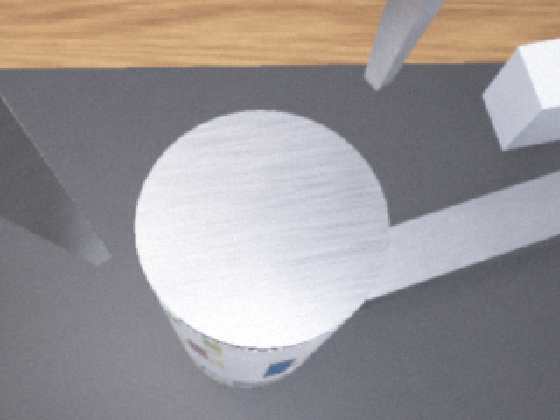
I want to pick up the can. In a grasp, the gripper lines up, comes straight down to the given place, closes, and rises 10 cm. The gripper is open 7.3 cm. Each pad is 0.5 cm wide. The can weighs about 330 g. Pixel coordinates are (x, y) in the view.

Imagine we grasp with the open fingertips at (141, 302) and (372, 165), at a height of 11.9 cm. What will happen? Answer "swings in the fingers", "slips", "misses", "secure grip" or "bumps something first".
secure grip
